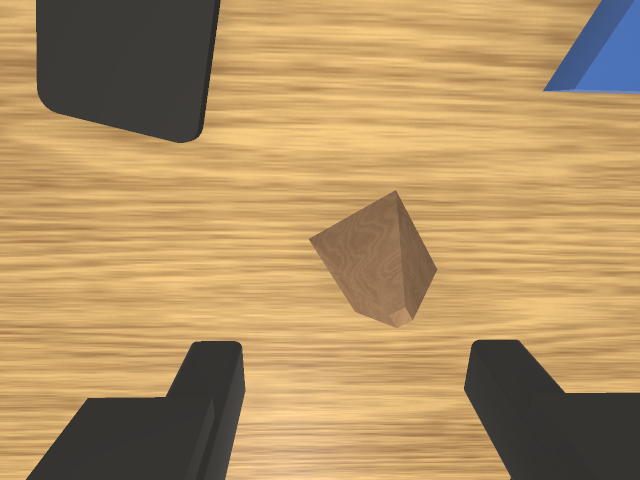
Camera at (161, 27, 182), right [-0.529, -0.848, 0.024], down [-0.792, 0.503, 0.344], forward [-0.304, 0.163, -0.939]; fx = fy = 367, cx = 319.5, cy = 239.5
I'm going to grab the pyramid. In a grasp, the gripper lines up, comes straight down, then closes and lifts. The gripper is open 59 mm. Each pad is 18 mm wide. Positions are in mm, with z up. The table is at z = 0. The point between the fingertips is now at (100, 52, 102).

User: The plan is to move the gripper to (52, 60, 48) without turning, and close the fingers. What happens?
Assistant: The fingers miss it, and close on air.
